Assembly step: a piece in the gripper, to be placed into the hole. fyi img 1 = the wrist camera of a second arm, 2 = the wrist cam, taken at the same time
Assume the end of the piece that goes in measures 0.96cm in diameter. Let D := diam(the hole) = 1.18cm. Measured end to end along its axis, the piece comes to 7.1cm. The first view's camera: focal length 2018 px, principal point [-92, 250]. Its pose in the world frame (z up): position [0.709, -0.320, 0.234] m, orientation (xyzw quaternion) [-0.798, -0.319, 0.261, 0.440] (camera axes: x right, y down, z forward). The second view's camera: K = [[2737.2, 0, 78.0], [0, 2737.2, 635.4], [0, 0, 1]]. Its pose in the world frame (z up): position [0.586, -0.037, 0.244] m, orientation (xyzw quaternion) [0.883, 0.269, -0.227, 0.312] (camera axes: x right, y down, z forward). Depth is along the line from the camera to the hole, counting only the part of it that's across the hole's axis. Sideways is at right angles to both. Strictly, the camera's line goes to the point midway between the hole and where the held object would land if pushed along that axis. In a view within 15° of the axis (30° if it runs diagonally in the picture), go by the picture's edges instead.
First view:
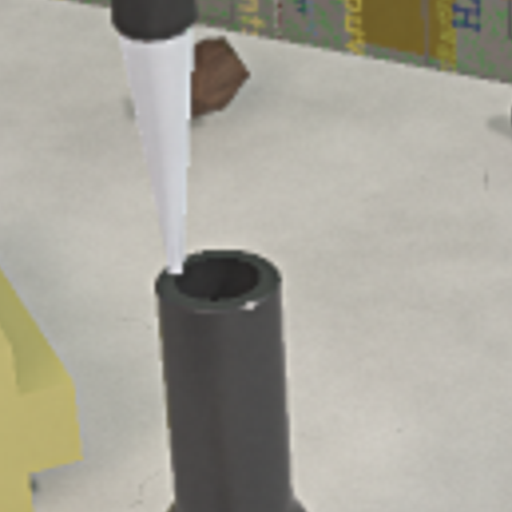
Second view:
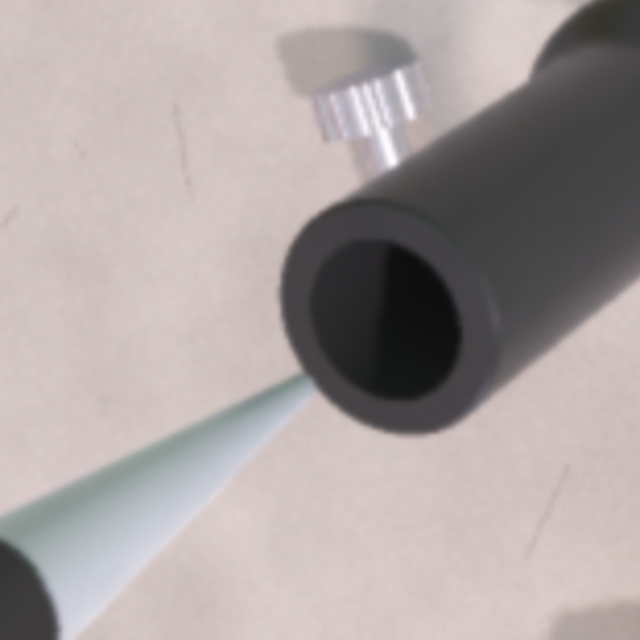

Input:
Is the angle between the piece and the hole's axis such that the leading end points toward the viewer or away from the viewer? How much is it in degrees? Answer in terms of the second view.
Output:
0°
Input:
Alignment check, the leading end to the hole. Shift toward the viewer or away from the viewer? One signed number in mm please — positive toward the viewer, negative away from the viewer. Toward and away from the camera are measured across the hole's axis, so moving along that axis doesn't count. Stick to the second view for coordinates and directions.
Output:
6.3
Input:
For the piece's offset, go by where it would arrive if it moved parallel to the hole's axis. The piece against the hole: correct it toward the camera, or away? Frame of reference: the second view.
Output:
toward the camera
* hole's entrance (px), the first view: [217, 278]
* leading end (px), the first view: [176, 271]
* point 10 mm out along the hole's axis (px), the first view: [212, 215]
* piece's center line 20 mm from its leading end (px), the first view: [165, 139]
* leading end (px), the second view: [303, 386]
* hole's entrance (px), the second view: [384, 321]
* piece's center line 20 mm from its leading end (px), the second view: [143, 499]
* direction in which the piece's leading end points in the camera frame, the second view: [0.57, -0.43, 0.70]
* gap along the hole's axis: 3.4 mm
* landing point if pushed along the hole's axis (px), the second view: [328, 368]
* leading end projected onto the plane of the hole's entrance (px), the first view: [177, 292]
